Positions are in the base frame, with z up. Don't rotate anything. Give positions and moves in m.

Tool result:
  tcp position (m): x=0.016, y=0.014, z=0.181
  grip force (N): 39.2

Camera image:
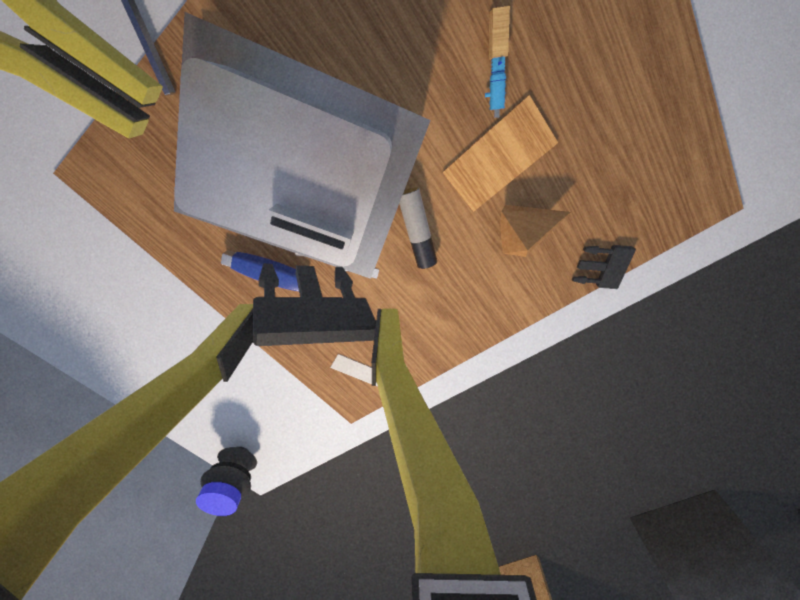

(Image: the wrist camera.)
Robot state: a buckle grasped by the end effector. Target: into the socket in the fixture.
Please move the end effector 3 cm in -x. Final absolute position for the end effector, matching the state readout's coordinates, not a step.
x=-0.014, y=0.014, z=0.181
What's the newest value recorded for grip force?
39.2 N
